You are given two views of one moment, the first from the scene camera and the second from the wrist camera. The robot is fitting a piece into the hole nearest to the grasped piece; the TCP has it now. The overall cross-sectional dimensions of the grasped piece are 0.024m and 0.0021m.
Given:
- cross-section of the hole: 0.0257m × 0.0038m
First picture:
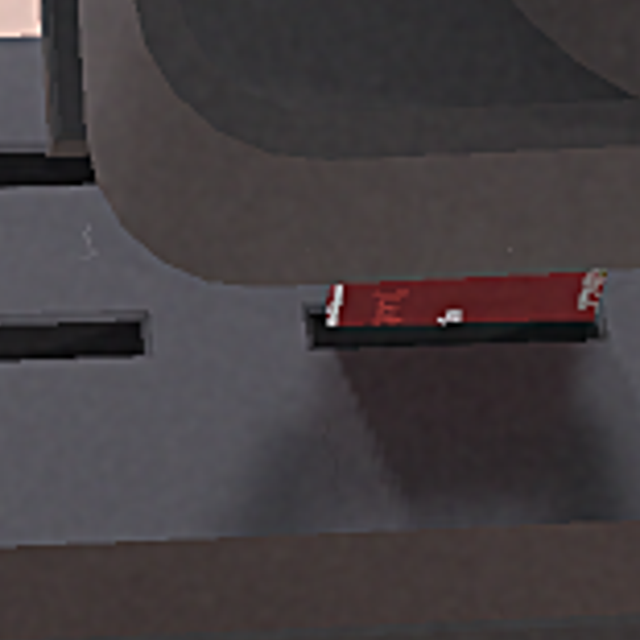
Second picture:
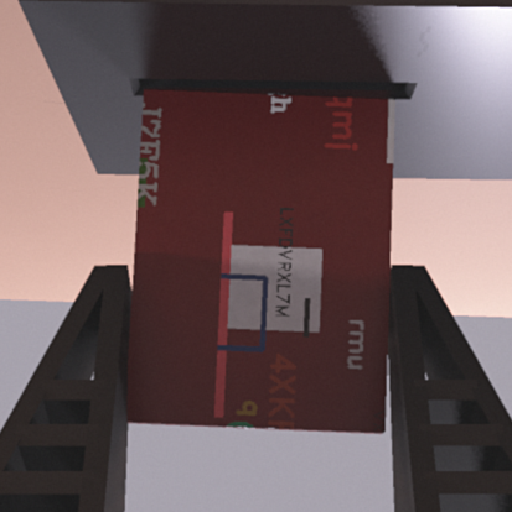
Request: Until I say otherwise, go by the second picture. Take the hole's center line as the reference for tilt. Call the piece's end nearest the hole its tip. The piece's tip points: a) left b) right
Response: b
